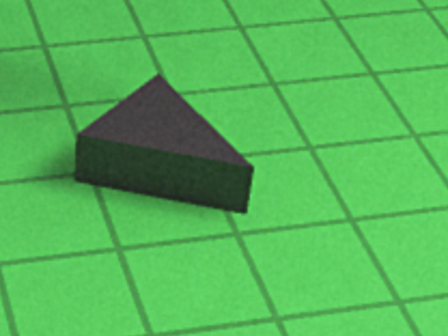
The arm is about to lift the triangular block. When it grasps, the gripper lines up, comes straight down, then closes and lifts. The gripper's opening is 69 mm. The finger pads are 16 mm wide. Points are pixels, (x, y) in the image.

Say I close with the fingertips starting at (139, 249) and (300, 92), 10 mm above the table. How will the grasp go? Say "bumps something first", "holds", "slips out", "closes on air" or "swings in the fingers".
holds
